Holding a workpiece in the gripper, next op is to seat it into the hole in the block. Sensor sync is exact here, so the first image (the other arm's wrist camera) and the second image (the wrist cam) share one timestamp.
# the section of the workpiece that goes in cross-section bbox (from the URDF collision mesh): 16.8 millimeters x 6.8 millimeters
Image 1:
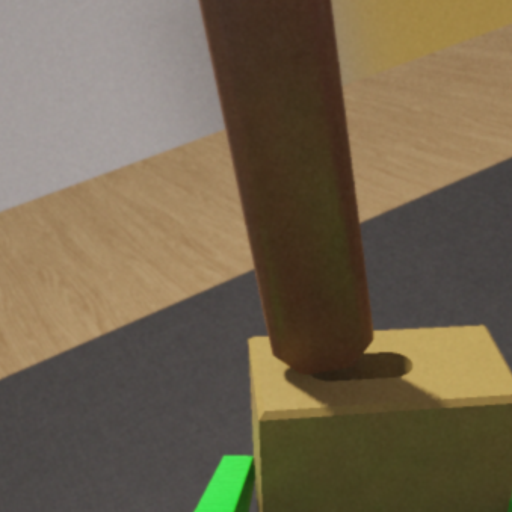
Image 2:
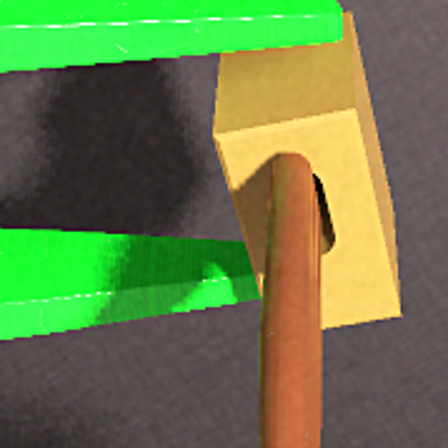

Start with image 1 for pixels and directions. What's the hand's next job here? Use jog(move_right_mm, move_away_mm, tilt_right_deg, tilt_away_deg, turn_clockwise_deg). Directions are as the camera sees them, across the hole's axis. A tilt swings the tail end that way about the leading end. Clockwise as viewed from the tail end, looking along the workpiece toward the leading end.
jog(5.5, 1.2, 9, 0, -3)
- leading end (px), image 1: (326, 364)
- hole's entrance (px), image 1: (359, 366)
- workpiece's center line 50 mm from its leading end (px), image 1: (272, 44)
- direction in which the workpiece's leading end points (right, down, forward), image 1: [0.09, 0.81, 0.58]
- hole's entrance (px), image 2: (306, 214)
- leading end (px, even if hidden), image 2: (297, 189)
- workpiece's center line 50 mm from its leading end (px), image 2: (292, 333)
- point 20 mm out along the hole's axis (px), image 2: (305, 282)
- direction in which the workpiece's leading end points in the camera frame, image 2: [-0.02, -0.56, 0.83]
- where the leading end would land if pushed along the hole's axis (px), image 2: (297, 187)
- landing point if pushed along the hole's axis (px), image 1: (326, 369)
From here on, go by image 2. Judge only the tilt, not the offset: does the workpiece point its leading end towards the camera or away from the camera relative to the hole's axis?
away
